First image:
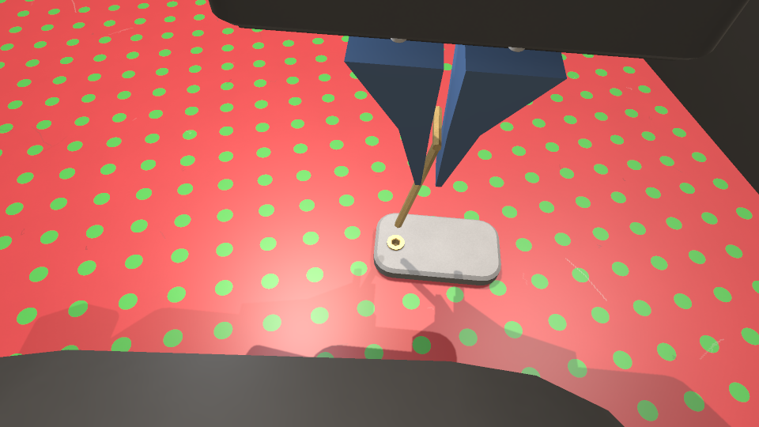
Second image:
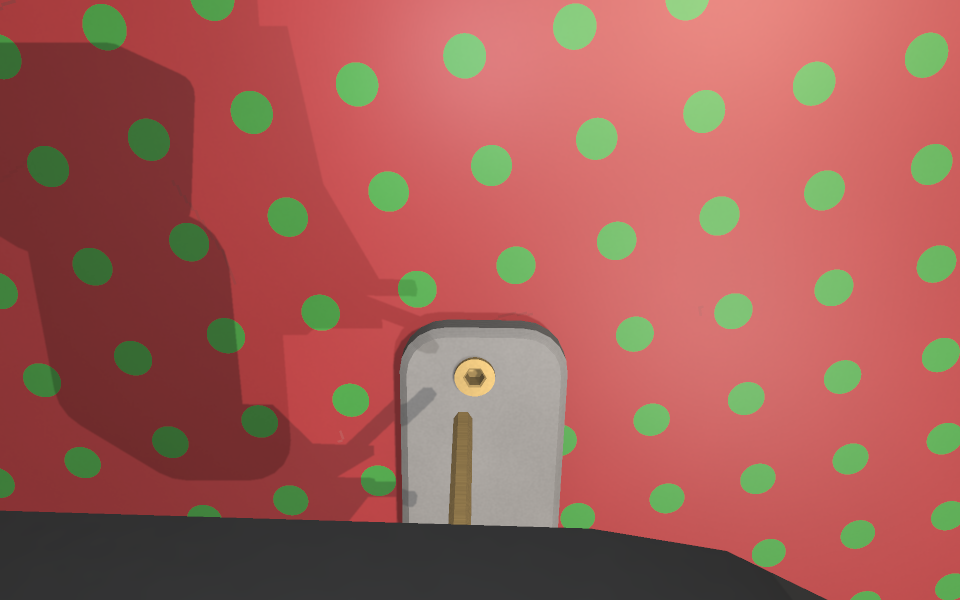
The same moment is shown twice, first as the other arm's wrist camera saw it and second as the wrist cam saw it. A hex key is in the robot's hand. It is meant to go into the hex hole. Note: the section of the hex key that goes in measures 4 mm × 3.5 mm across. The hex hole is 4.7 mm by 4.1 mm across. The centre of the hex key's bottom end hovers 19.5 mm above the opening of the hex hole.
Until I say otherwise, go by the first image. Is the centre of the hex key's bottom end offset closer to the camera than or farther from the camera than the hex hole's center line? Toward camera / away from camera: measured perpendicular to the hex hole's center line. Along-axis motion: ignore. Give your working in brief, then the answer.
The first image: tip at (397, 225), hex hole at (395, 242)
The second image: tip at (463, 417), hex hole at (474, 378)
Let g be the gap along the axis, d the offset away from the first image's camera, and s the offset to the right in the first image
s ≈ 0.1 mm
In the first image it looks 8.7 mm out along the axis: 0.55 g + 0.84 d = 8.7
In the second image it looks -2.4 mm across the axis (right is positive): 1.0 d - 0.05 s = -2.4
Solving: g = 19.5 mm, d = -2.4 mm
Answer: Closer
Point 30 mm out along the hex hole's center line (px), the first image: (399, 209)
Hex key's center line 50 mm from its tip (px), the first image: (428, 161)
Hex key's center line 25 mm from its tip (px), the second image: (460, 508)
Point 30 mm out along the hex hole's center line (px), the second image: (474, 443)
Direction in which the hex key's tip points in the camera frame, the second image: [0.00, -0.51, 0.86]
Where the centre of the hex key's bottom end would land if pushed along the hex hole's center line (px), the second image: (464, 378)
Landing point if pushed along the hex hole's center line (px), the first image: (395, 245)
